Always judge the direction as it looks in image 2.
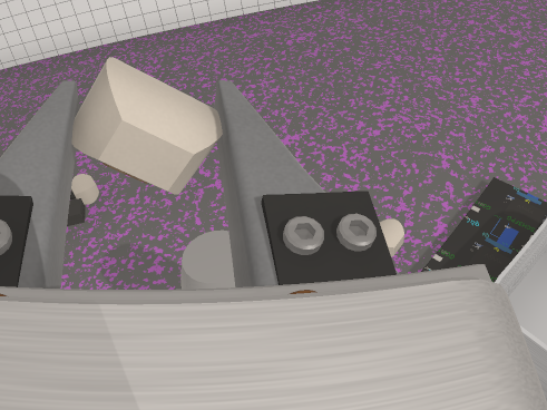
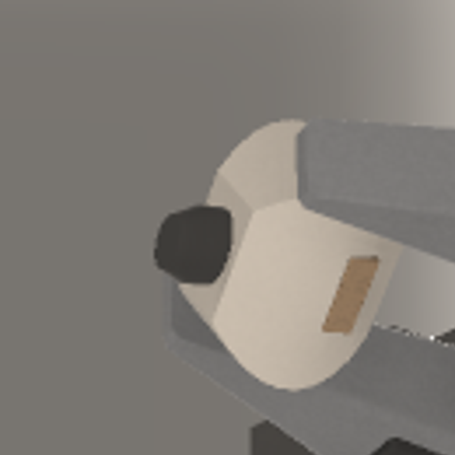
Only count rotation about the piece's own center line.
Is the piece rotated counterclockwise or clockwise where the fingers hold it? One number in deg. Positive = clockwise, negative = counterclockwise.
-29
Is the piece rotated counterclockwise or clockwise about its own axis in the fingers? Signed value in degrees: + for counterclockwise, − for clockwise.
29
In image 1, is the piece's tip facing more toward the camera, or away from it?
Away
